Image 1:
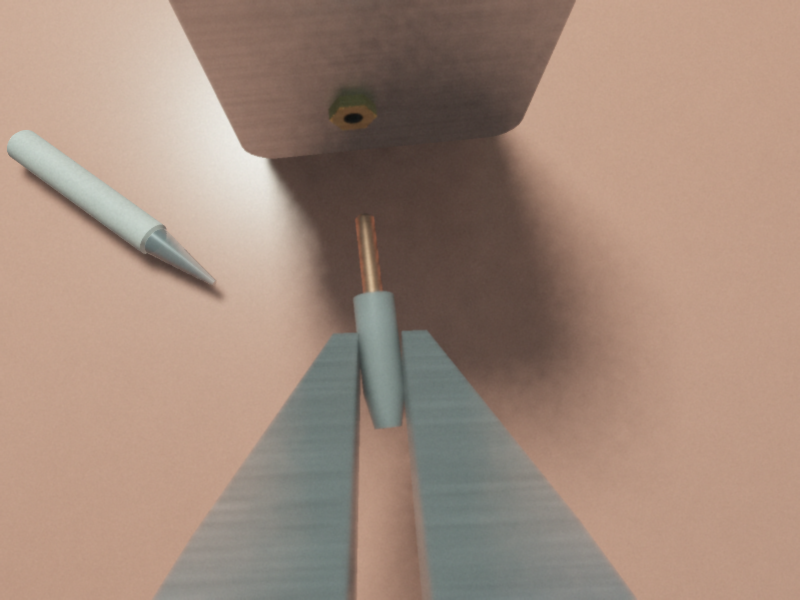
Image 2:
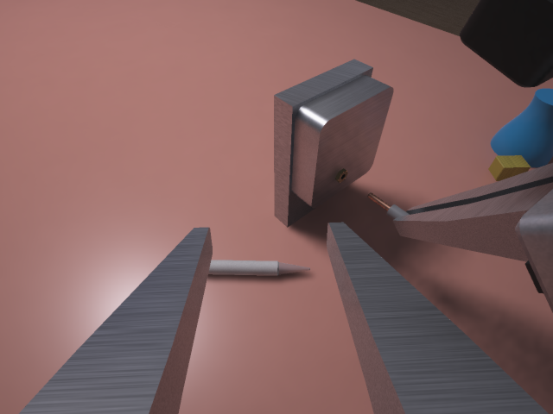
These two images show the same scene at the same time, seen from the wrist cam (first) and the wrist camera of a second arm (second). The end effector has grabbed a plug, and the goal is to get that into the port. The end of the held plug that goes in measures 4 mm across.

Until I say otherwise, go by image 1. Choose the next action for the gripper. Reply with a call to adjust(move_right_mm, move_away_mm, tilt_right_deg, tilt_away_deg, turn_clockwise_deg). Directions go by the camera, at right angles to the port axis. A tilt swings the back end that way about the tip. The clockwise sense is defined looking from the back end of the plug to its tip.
adjust(0.0, 0.1, 0, 0, 0)
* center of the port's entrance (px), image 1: [353, 118]
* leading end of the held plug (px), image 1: [364, 216]
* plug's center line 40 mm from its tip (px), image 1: [385, 403]
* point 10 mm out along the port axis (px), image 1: [357, 158]
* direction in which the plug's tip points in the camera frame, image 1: [-0.12, -0.97, 0.22]
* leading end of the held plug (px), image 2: [369, 194]
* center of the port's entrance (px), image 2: [343, 176]
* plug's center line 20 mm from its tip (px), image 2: [393, 211]
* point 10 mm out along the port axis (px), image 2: [353, 184]
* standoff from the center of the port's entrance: 23.7 mm
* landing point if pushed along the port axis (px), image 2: [343, 176]
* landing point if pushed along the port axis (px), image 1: [353, 117]
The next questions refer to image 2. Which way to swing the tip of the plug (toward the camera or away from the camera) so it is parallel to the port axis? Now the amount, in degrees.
0°
